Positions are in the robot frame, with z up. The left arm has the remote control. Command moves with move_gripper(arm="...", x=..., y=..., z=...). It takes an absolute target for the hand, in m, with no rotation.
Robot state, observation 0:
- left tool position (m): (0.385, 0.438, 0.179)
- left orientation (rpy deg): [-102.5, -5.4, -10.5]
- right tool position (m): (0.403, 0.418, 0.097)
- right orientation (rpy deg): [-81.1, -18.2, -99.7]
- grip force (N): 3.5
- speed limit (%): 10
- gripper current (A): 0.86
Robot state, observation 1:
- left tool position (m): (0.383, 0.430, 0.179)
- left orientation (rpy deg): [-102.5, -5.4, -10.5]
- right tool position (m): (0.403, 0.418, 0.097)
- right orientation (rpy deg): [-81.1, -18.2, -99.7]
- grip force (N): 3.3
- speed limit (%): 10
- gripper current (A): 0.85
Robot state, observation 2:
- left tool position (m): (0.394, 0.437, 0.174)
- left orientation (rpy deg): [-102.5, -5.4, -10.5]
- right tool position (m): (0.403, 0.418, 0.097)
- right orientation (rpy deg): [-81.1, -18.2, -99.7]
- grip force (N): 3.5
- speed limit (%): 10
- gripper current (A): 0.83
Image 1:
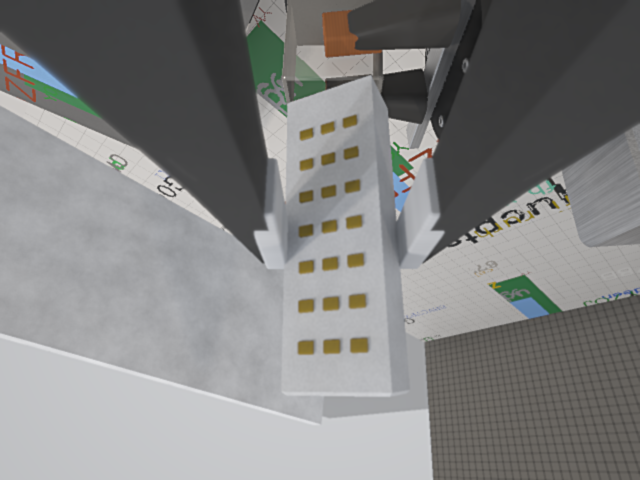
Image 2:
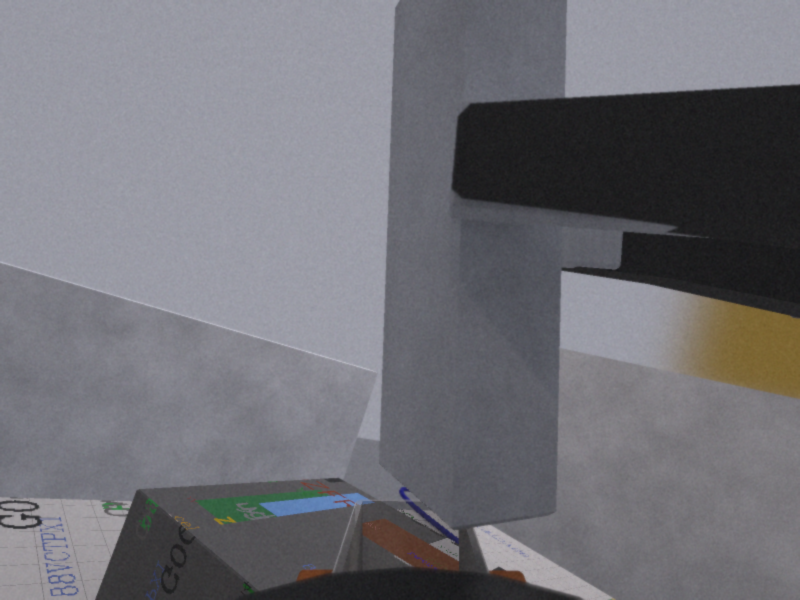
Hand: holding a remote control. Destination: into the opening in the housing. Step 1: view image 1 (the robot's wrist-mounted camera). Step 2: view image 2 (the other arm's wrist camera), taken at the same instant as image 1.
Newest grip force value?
3.5 N
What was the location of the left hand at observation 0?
(0.385, 0.438, 0.179)
